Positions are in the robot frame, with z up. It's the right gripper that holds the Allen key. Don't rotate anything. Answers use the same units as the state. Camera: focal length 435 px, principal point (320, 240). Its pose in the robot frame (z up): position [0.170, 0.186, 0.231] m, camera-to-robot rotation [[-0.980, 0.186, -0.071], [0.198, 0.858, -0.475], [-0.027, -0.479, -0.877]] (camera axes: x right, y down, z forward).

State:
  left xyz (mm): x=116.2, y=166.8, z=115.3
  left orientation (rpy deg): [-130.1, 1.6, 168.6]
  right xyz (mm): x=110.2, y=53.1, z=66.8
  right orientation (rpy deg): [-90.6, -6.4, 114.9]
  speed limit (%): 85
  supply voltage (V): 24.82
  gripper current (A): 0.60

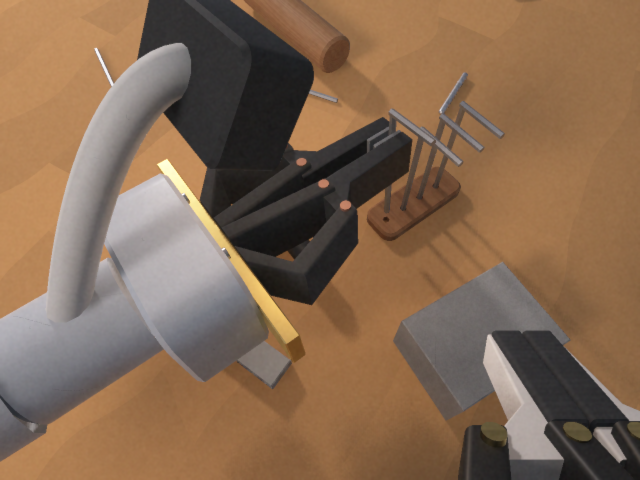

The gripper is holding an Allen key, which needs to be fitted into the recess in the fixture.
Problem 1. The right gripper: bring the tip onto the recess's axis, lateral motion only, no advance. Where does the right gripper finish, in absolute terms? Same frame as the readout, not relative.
x=109.3, y=52.7, z=66.8
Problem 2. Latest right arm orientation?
[-90.6, -6.4, 114.9]
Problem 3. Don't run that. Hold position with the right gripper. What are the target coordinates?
x=110.2, y=53.1, z=66.8
